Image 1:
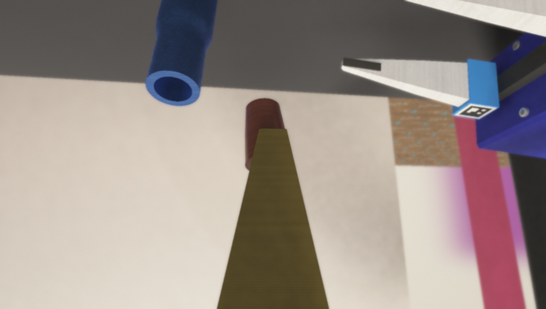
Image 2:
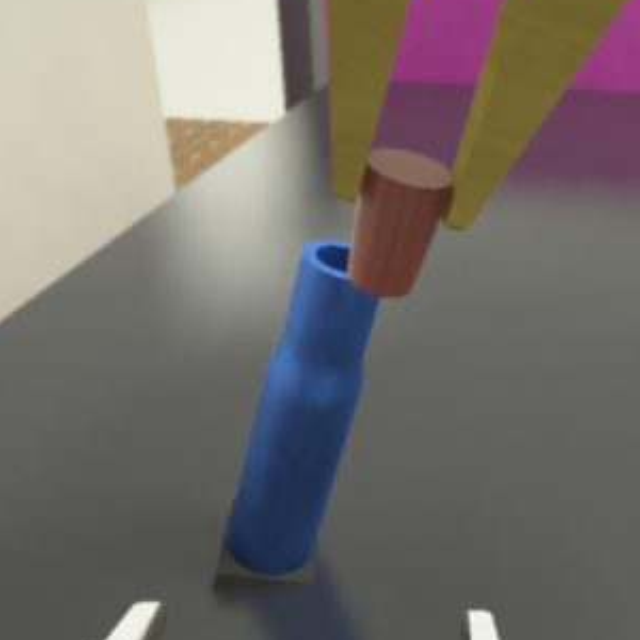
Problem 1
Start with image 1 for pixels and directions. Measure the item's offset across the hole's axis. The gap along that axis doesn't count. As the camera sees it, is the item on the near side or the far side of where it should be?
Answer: the near side

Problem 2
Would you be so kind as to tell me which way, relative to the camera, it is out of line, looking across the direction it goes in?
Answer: Toward the camera

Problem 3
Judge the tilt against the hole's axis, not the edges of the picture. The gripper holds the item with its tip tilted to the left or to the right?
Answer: The tip is tilted to the left.

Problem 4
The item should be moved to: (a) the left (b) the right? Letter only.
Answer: a

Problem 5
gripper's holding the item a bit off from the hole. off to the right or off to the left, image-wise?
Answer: to the right
